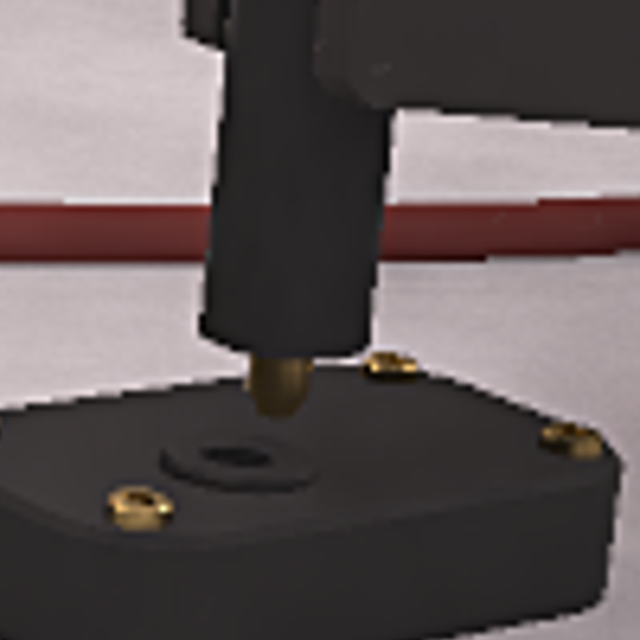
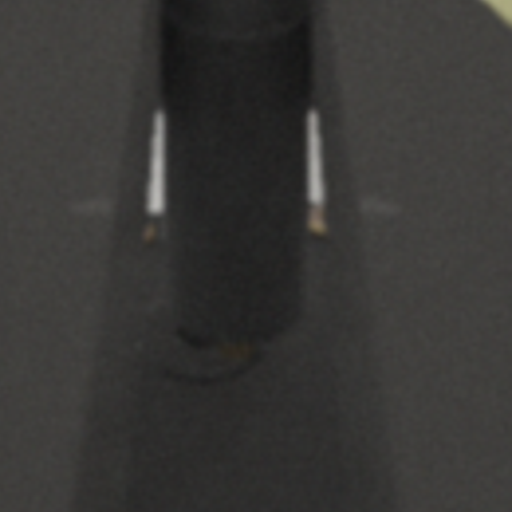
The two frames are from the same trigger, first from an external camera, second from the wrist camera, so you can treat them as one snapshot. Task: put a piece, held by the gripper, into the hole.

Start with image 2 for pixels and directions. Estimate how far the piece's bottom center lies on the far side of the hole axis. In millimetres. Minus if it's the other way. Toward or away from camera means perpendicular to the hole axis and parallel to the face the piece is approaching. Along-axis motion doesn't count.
-5
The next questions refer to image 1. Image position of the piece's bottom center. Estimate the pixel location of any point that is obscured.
x=275, y=413
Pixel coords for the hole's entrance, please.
x=238, y=454
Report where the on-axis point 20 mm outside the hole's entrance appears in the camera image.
x=266, y=179
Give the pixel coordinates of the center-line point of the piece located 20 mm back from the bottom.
x=304, y=141
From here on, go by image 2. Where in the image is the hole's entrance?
x=203, y=325
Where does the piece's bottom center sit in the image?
x=236, y=349
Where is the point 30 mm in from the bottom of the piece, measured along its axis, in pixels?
x=236, y=33
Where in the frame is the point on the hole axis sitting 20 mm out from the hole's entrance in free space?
x=201, y=127
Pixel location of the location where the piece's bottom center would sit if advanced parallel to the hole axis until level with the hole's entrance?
x=236, y=366
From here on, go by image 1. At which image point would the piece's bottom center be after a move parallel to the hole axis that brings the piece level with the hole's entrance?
x=273, y=436
